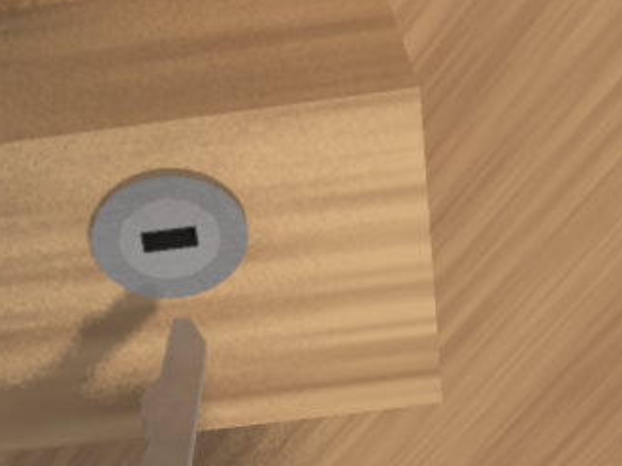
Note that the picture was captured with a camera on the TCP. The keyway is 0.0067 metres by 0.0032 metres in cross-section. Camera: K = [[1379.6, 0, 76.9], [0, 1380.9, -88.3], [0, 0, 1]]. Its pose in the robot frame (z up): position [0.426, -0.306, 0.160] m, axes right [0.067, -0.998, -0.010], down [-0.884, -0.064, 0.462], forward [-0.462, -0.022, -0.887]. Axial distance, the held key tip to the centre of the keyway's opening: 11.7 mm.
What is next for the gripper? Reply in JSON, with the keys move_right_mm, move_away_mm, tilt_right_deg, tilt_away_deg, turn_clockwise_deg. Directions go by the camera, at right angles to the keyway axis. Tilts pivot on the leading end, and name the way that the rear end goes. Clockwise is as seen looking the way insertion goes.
{"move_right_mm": -0.8, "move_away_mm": -2.5, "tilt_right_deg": 11, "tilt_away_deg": -6, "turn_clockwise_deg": -6}

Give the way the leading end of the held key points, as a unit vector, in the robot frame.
[0.13, -0.18, -0.98]

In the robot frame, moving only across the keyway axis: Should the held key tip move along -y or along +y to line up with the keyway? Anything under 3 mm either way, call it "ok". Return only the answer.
ok

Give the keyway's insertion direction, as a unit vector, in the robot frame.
[0.00, 0.00, -1.00]
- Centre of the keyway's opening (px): (169,239)
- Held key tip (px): (182,325)
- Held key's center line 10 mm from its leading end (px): (170,400)
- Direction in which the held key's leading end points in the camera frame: [0.19, -0.55, 0.81]
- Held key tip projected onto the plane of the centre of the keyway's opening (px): (177,255)
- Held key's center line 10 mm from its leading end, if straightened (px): (188,394)
